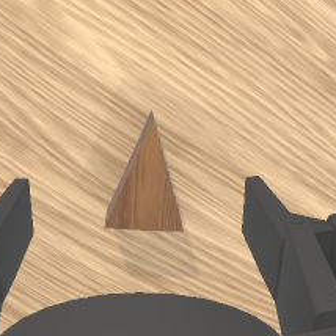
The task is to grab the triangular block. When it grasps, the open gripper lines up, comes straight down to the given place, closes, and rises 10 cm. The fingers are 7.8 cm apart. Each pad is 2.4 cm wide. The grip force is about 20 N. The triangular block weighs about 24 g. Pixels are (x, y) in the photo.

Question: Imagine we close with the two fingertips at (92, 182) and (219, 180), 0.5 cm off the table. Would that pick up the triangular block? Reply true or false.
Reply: true
